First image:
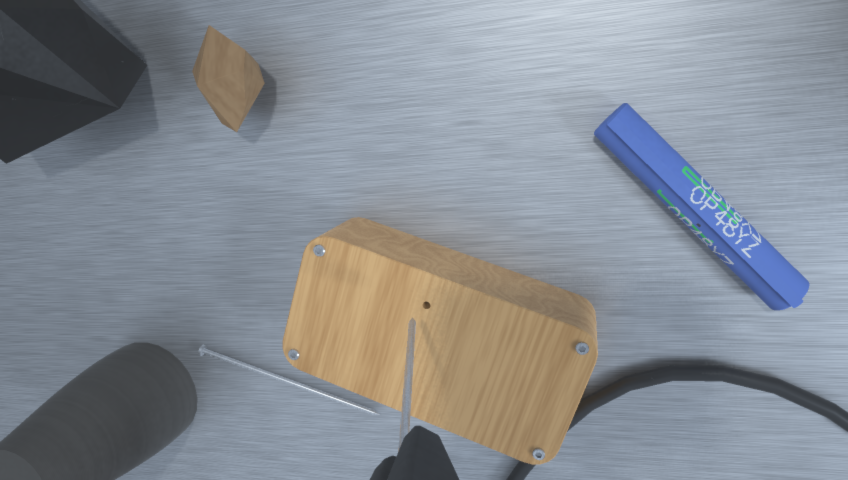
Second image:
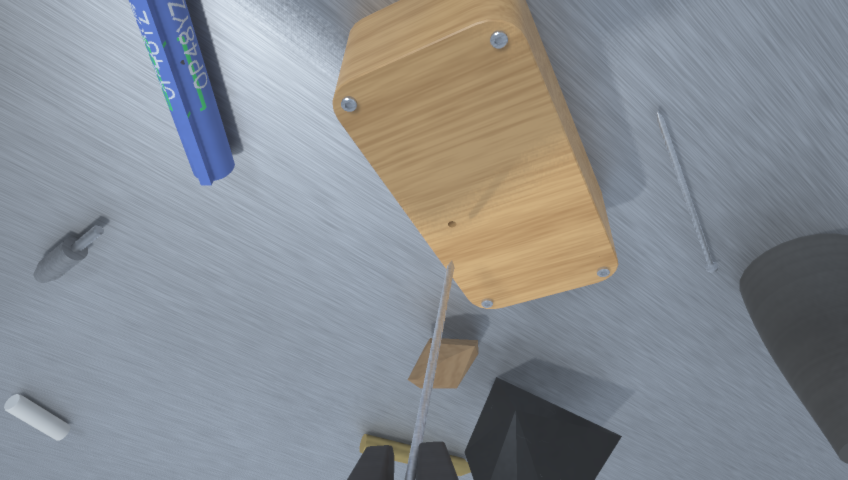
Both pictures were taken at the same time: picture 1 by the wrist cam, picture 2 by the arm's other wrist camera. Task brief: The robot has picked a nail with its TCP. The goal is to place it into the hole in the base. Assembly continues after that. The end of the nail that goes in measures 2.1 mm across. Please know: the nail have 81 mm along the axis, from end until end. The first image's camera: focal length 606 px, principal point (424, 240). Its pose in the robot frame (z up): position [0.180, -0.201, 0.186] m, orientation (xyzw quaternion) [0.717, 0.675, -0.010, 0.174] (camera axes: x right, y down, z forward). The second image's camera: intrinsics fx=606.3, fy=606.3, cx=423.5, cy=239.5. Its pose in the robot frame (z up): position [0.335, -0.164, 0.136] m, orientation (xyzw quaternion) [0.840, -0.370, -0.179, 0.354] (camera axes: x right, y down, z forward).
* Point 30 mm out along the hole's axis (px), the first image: (399, 342)
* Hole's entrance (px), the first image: (426, 305)
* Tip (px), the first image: (412, 317)
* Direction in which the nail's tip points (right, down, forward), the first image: [0.01, -0.31, 0.95]
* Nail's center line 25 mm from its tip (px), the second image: (440, 319)
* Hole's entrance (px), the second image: (452, 224)
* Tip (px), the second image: (452, 260)
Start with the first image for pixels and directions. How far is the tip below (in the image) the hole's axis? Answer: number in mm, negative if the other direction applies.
-0.7
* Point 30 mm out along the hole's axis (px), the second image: (451, 305)
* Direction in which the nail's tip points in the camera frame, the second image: [0.15, -0.55, 0.82]
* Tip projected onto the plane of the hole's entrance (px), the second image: (452, 227)
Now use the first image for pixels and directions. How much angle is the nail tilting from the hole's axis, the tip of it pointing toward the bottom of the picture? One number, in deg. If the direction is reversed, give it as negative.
-4
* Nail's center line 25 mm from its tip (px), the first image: (409, 359)
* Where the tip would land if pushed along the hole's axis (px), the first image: (423, 303)
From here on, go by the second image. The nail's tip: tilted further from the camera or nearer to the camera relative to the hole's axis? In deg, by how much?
13° further
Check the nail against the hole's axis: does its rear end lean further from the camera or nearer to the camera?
Nearer
